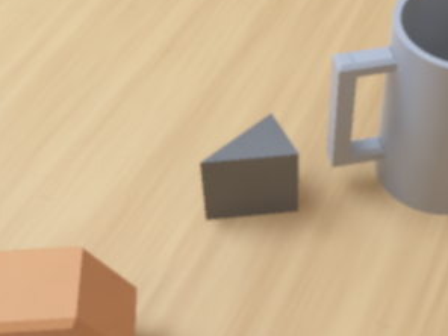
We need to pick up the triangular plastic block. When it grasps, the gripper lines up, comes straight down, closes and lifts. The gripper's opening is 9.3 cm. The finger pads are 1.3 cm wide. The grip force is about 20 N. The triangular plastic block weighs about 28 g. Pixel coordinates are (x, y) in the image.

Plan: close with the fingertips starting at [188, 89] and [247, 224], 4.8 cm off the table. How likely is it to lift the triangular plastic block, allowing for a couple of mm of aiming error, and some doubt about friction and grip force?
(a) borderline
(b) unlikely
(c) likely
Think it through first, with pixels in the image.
Way in: clear.
Between the pads: nothing. They close 0.3 cm short of it.
Answer: b
